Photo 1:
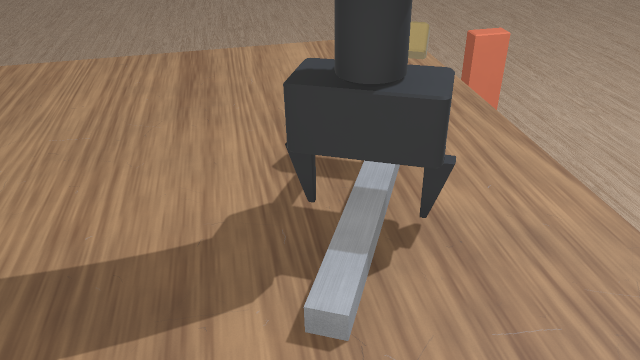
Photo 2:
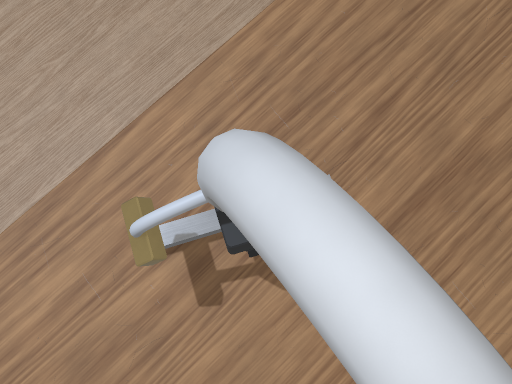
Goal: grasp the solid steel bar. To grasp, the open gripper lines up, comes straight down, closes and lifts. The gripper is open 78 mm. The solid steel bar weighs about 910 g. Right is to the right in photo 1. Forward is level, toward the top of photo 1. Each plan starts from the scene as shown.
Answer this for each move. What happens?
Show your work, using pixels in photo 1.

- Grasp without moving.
Open fingertips: (315, 200) and (419, 215)
Their height above the table: 7 mm
Way in: clear.
The fingers overlap it by 13 mm from their tips.
Width at the pads: 24 mm
Once gripped, the pads press on it head-on.
Weight: about 910 g
Center of mass: (367, 205), 1 mm horizontally from the middle of where it's gripped
The pads can hold that.
Answer: It's held firmly, and lifts cleanly.

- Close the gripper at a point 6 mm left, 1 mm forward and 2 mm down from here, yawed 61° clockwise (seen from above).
Open fingertips: (343, 182) and (374, 241)
Their height above the table: 6 mm
Way in: a finger hits the solid steel bar at (376, 225).
Answer: A finger hits the solid steel bar on the way in.

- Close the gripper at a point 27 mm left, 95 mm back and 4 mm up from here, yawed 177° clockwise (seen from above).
Open fingertips: (267, 290) and (400, 309)
Their height above the table: 11 mm
Way in: clear.
The fingers overlap it by 9 mm from their tips.
Width at the pads: 25 mm
Once gripped, the pads press on it head-on.
Weight: about 910 g
Center of mass: (367, 205), 99 mm horizontally from the middle of where it's gripped
That's more twist than the pads can resist.
Answer: It swings in the fingers, since they grip too far from its center of mass.

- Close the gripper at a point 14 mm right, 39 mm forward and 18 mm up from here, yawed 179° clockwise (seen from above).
Open fingertips: (331, 154) and (431, 164)
Their height above the table: 26 mm
Way in: clear.
Between the pads: nothing. They close 6 mm short of it.
Answer: The fingers miss it, and close on air.

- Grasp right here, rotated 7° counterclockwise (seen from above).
Open fingertips: (313, 204) and (419, 211)
Their height above the table: 7 mm
Way in: clear.
The fingers overlap it by 13 mm from their tips.
Width at the pads: 25 mm
Once gripped, the pads press on it about 5° from head-on.
Weight: about 910 g
Center of mass: (367, 205), 0 mm horizontally from the middle of where it's gripped
The pads can hold that.
Answer: It's held firmly, and lifts cleanly.
